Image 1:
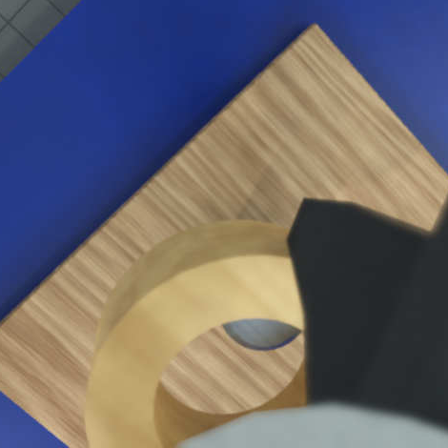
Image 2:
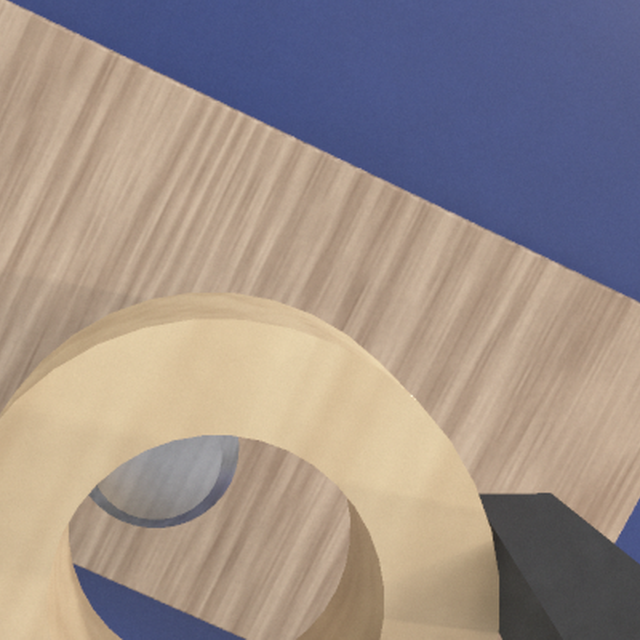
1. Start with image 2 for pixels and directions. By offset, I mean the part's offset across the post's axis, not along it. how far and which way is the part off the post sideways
5.6 mm right
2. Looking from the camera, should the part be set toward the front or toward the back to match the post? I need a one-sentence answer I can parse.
It should be set toward the front.
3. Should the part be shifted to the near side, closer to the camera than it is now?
Yes
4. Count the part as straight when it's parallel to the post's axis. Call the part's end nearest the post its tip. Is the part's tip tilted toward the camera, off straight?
No.
